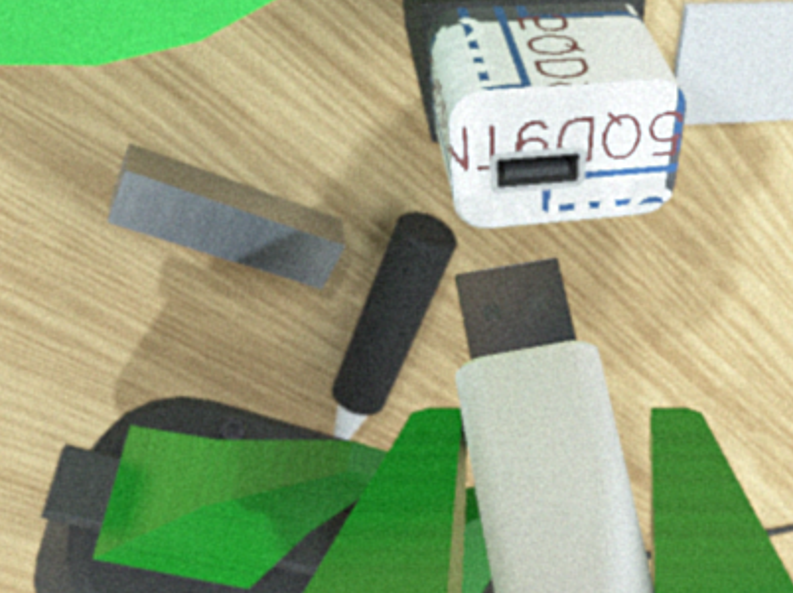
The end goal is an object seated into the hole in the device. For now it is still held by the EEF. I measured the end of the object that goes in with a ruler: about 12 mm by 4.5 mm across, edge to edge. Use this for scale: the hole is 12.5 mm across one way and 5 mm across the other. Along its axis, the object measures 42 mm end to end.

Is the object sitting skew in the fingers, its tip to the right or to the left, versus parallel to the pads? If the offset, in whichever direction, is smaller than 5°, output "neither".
Left
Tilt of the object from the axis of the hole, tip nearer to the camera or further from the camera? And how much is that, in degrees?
20° nearer
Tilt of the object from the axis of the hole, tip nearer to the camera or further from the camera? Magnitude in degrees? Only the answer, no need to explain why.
20° nearer
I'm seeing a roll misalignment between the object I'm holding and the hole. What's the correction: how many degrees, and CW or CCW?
6° CW
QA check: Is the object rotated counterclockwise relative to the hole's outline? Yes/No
Yes
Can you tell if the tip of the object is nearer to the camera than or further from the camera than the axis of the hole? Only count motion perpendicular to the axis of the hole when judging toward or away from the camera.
Nearer
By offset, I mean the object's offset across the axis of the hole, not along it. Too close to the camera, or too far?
Too close.
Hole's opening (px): (538, 170)
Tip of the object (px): (507, 274)
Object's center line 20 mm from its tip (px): (540, 433)
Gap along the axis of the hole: 34.7 mm
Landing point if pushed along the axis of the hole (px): (462, 114)
